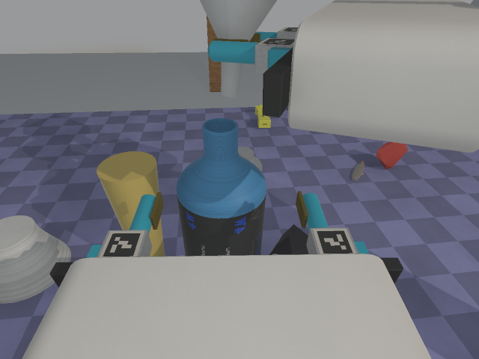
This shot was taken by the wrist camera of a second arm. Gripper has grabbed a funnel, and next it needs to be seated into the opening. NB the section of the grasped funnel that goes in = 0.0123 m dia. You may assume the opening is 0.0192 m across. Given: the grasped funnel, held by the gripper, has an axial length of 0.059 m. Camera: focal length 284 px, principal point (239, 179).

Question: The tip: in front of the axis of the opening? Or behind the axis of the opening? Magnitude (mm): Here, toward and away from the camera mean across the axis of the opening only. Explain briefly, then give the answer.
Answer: Tip at (229, 94), opening at (220, 125)
Gap along the axis ≈ 19.6 mm
Pushed straight in, it lands at (229, 125)
Its miss has a component of 0.7 px toward the viewer
Scale that way ≈ 0.7 px/mm
Offset = 0.7 / 0.7 = 1.0 mm
Final answer: 1.0 mm in front

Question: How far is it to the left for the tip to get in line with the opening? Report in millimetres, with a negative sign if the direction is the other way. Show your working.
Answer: Tip at (229, 94), opening at (220, 125)
Gap along the axis ≈ 19.6 mm
Pushed straight in, it lands at (229, 125)
Its miss has a component of 9.4 px to the right
Scale that way ≈ 1.64 px/mm
Offset = 9.4 / 1.64 = 5.7 mm
Final answer: 5.7

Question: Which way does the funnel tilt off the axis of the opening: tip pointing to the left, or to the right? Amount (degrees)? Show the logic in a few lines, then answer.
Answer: Tip at (229, 94)
30 mm back along its center line: (233, 36)
If it were straight, that would be at (229, 35)
The difference has a component of 4.4 px to the right
At about 1.97 px/mm, that's 4.4 / 1.97 = 2.2 mm
Its top leans asin(2.2 / 30) = 4° that way, so its tip points to the left
Final answer: 4° left

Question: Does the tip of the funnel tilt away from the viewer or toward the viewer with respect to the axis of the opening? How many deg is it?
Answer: 0°
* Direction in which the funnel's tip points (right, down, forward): [-0.09, 0.81, 0.58]
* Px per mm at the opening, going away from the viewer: 0.7
